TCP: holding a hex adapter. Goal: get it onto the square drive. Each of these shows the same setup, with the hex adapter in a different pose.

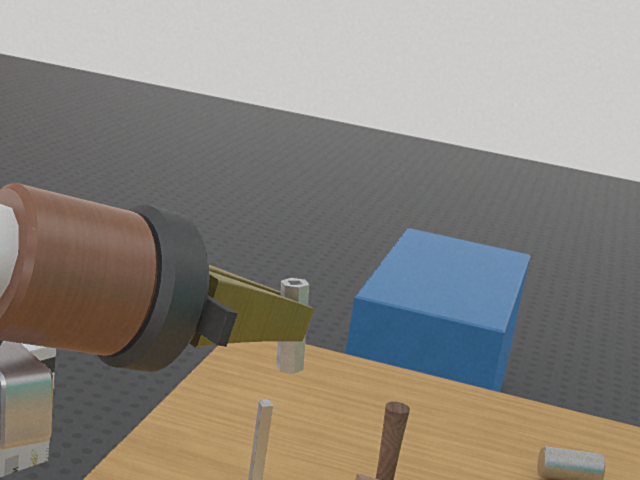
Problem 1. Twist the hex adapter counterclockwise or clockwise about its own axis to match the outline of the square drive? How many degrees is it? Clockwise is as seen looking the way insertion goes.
counterclockwise, 2 degrees
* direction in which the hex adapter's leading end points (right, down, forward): [-0.07, 0.96, 0.29]
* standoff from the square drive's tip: 19 mm

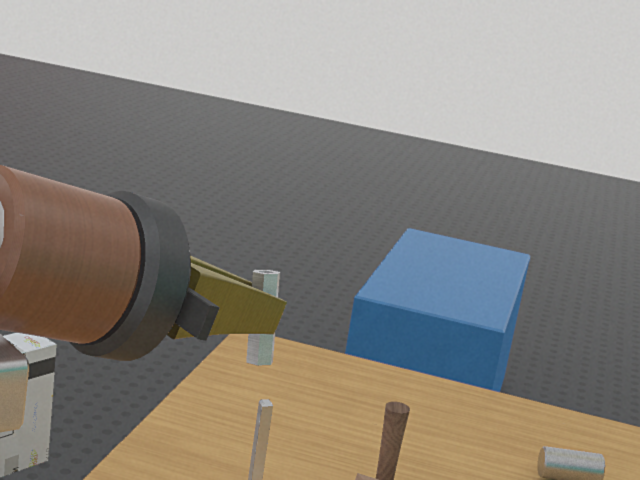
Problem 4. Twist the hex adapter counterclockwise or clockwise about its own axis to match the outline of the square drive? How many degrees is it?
clockwise, 34 degrees
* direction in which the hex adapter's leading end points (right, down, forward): [-0.08, 0.99, 0.12]
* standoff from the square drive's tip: 23 mm

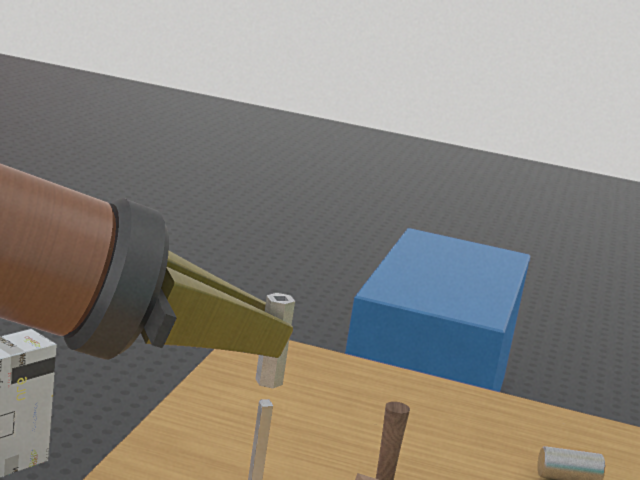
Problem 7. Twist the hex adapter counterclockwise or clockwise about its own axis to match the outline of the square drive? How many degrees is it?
0 degrees
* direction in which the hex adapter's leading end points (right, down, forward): [-0.14, 0.94, 0.31]
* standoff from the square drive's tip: 11 mm

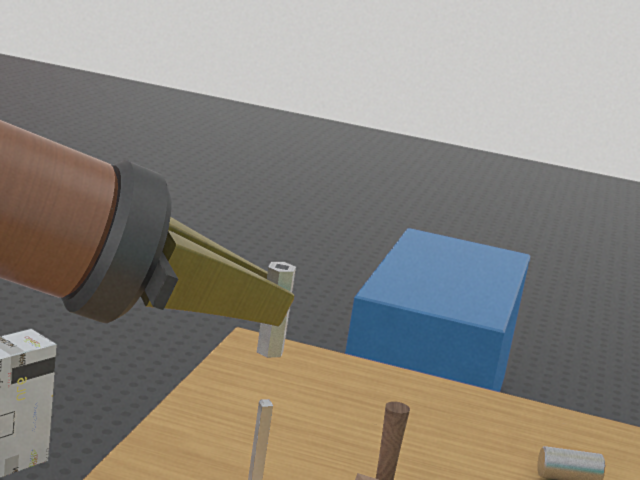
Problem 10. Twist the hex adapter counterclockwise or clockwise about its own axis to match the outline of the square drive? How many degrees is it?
counterclockwise, 28 degrees
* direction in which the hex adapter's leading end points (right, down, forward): [-0.14, 0.94, 0.32]
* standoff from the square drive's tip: 29 mm
